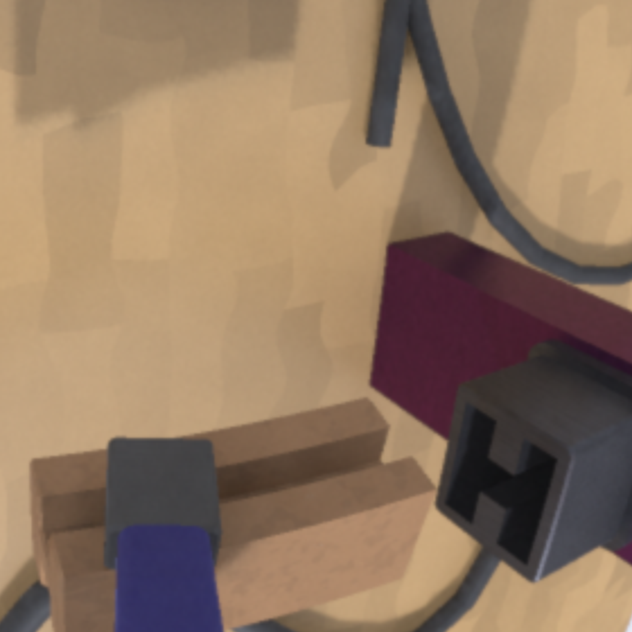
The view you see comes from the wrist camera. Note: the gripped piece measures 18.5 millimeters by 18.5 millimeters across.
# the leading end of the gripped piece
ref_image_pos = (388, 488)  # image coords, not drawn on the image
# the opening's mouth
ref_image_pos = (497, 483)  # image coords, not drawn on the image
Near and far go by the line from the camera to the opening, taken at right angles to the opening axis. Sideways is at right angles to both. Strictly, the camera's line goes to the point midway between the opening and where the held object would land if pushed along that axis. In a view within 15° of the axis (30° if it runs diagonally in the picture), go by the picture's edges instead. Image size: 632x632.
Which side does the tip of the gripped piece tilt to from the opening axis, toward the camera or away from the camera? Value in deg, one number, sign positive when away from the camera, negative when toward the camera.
-7

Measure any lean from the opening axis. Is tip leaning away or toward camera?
toward

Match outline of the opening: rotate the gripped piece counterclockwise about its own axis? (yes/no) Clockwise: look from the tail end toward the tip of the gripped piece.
Yes

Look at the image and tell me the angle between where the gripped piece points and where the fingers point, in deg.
75°

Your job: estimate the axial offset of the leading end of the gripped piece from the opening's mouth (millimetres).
17 mm

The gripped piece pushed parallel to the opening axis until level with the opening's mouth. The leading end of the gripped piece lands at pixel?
(482, 453)

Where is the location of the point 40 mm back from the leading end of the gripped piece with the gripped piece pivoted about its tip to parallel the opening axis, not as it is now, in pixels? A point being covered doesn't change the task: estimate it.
(104, 568)

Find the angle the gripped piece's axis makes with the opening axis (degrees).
7°
